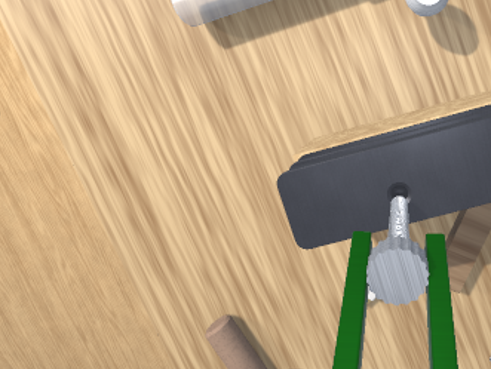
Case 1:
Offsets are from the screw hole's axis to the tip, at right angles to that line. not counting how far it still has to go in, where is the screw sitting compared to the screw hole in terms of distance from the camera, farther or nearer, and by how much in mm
farther, 2.2 mm
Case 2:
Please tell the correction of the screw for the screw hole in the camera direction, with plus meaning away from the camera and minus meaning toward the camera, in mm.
-2.2 mm
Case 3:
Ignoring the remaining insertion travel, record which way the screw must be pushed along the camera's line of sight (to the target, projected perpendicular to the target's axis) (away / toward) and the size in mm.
Toward, 2.2 mm
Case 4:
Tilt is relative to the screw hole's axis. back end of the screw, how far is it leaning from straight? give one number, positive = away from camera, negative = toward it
+2°
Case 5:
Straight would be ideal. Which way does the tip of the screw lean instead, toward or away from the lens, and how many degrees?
Toward the lens, 2°
